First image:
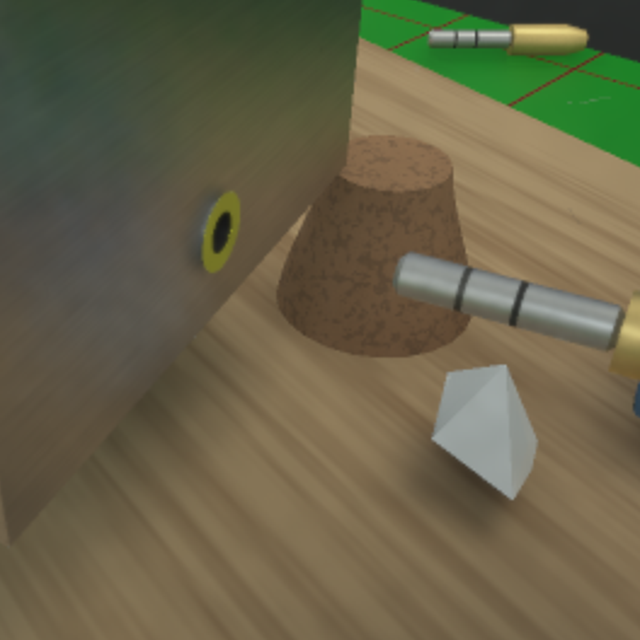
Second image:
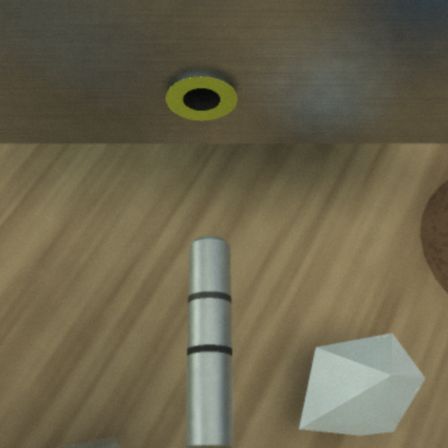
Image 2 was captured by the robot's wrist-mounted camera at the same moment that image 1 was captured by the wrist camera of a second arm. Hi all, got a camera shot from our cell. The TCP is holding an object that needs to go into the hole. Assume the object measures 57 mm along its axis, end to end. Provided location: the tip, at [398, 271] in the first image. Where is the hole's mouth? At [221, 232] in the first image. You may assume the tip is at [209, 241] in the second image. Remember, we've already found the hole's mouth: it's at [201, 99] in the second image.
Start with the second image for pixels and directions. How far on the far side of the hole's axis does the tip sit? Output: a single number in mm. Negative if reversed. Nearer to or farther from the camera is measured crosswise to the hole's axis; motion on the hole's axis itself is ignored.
0
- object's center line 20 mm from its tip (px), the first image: [542, 310]
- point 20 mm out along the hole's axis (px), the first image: [346, 266]
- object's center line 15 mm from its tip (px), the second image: [209, 339]
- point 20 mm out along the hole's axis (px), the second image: [200, 201]
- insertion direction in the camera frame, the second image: [0.00, -0.89, 0.46]
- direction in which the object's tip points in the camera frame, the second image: [0.00, -0.89, 0.46]
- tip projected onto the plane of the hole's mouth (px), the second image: [209, 98]
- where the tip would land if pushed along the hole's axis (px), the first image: [225, 225]
